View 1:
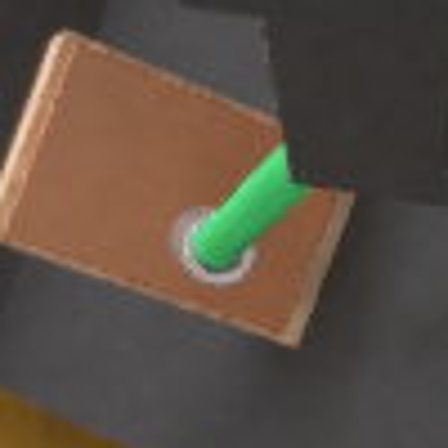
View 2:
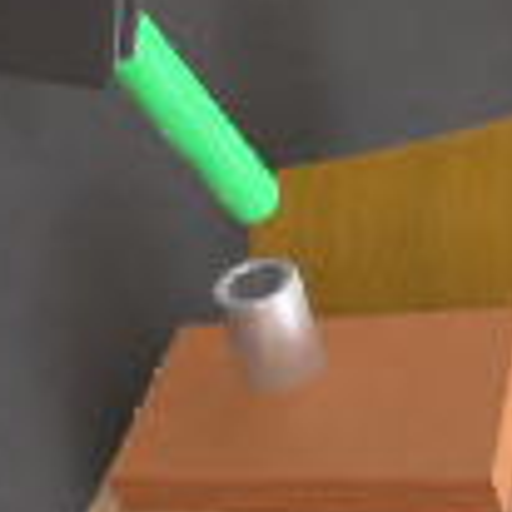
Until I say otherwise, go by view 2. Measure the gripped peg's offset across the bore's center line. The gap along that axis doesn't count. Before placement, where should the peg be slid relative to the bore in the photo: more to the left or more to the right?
It should be slid more to the left.

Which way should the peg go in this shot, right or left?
It should go left.

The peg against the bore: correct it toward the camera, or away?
away

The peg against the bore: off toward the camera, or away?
toward the camera

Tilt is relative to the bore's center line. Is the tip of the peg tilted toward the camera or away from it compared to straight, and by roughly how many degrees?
Away from the camera, 26.2°

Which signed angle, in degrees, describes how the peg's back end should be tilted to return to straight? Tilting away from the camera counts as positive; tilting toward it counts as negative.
+26.2°

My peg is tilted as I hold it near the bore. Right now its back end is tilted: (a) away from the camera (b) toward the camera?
b

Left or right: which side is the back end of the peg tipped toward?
Left
